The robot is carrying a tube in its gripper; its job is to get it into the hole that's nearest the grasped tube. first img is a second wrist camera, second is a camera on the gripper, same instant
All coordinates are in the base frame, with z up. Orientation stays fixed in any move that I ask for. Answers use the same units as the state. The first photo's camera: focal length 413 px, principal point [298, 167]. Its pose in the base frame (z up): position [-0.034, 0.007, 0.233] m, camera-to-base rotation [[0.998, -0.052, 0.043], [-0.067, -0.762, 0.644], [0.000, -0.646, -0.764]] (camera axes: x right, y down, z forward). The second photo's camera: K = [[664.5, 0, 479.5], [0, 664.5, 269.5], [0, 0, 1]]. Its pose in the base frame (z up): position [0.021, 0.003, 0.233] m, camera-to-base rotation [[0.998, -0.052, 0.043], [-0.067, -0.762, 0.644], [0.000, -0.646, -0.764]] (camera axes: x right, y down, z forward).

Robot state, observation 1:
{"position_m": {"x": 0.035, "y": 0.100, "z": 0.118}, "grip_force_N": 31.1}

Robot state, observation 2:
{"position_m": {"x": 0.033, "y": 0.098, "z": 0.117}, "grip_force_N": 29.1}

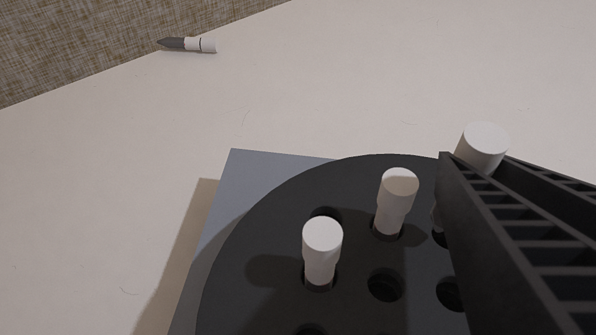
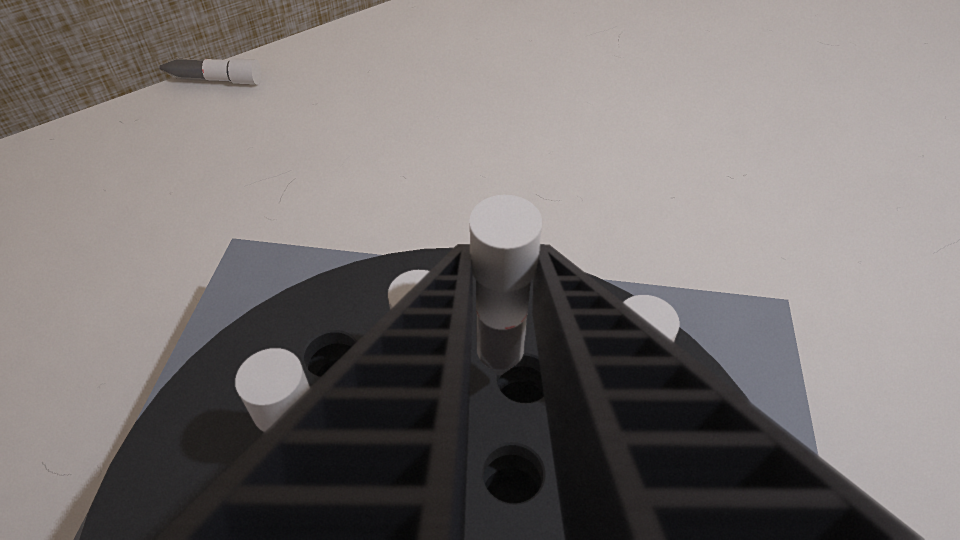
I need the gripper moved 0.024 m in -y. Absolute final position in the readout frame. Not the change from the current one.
{"x": 0.033, "y": 0.074, "z": 0.117}
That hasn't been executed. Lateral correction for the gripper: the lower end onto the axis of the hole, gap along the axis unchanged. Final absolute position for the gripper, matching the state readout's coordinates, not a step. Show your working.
Now at {"x": 0.033, "y": 0.098, "z": 0.117}
Move by {"x": 0.007, "y": 0.001, "z": 0.000}
x: 0.033 + 0.007 = 0.040
y: 0.098 + 0.001 = 0.099
z: 0.117 + 0.000 = 0.117
Final answer: {"x": 0.040, "y": 0.099, "z": 0.117}
